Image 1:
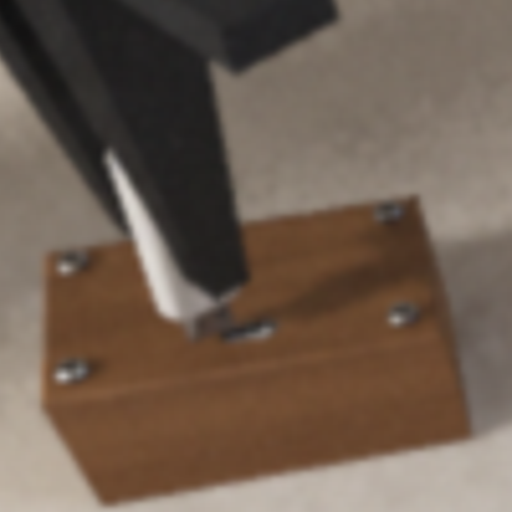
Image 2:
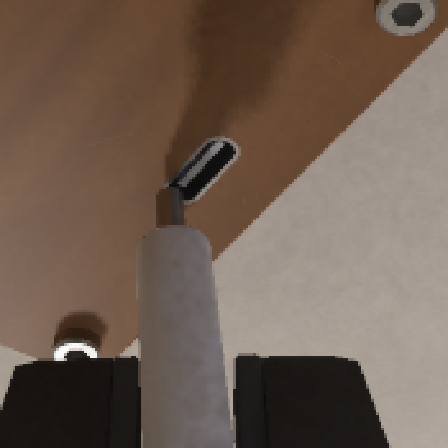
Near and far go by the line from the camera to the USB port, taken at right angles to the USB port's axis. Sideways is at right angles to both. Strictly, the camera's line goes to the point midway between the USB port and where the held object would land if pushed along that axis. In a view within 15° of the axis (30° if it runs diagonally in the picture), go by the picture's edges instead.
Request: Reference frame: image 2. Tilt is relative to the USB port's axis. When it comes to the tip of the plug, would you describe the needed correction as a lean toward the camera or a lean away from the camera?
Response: Toward
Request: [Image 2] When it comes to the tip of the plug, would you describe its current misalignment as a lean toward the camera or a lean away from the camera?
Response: Away
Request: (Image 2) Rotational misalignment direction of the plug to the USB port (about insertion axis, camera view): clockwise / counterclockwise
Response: counterclockwise
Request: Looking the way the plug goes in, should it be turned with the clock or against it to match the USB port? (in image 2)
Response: With it
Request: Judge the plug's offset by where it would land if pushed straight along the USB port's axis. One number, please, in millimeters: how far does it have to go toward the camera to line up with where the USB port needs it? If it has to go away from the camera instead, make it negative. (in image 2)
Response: +4.7 mm
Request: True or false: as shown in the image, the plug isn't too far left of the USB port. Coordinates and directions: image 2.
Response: False
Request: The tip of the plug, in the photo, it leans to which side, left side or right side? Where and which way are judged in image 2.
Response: left
